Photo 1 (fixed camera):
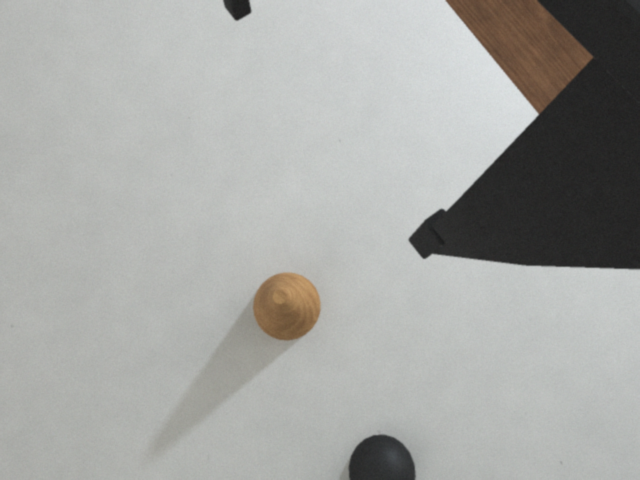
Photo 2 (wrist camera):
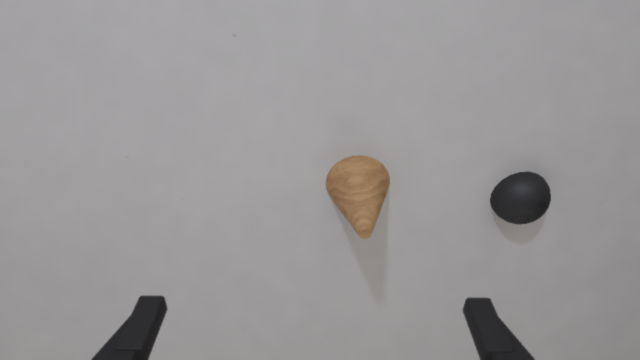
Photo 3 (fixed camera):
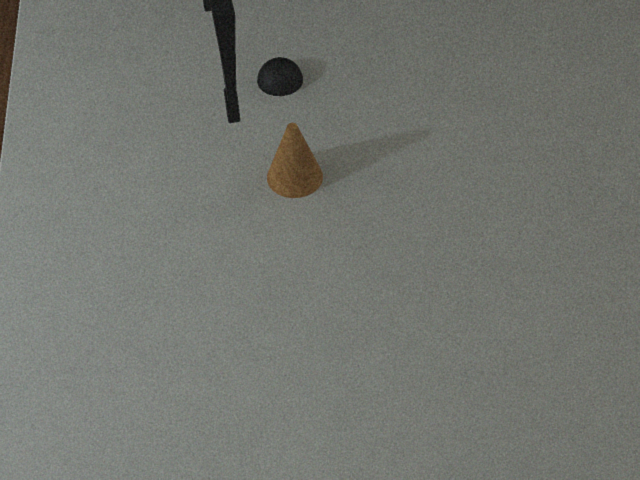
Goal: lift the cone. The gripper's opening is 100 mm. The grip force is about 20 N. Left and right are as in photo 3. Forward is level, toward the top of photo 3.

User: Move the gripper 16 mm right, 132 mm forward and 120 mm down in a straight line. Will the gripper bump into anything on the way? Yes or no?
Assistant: No
